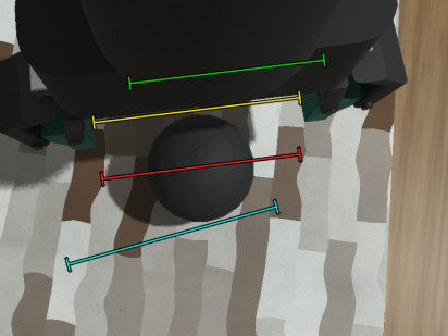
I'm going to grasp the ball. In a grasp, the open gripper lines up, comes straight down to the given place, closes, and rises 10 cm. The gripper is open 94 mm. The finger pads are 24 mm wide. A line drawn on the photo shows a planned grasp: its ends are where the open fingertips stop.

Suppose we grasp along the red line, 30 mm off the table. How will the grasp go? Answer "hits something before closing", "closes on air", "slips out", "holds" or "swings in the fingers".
holds
